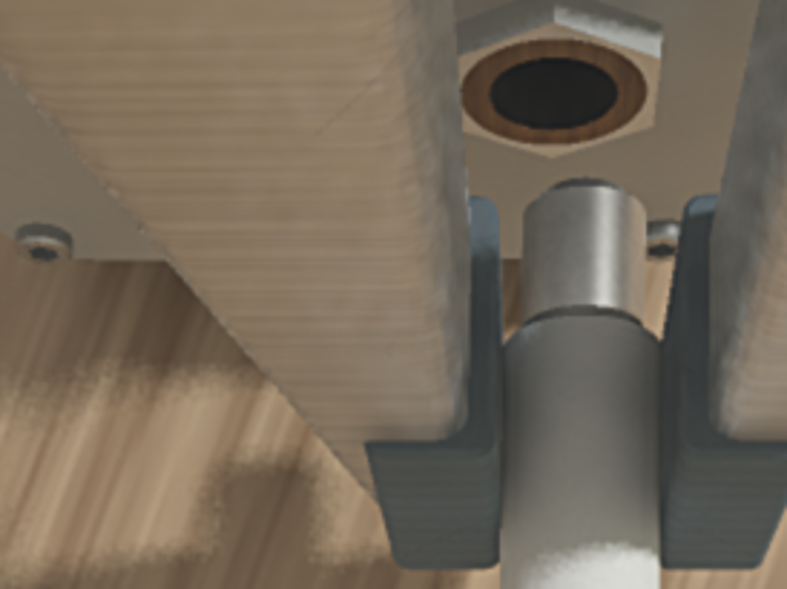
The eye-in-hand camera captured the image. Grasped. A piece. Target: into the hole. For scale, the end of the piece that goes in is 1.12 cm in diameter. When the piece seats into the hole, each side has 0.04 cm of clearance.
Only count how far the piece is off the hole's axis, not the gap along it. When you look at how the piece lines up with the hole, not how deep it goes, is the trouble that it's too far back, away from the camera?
No
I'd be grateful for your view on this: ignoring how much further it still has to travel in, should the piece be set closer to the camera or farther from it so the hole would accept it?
farther
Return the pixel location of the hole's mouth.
(553, 94)
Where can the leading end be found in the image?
(584, 199)
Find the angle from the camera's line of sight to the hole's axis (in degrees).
60°
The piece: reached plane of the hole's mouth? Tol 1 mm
No
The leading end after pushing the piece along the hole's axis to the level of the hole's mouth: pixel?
(585, 89)
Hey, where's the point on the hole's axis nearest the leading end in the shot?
(551, 204)
